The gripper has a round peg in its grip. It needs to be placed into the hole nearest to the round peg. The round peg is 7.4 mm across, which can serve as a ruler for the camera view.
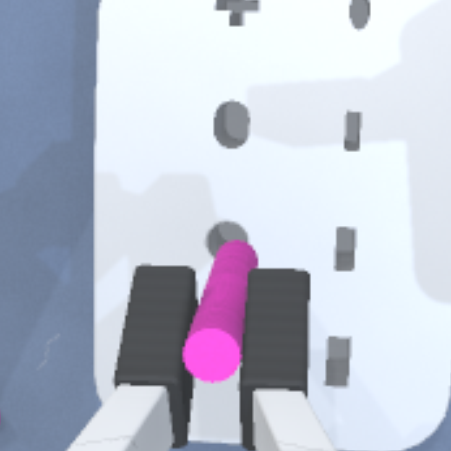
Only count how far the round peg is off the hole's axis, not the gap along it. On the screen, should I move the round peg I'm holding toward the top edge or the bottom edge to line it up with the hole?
top
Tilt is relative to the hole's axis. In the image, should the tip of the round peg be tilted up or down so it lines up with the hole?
down
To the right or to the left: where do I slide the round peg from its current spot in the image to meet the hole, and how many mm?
To the left, 3 mm
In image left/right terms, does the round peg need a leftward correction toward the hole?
Yes
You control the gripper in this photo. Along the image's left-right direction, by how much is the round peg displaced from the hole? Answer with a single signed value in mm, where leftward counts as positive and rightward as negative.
-3 mm
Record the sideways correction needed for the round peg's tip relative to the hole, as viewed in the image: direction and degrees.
Right, 2°
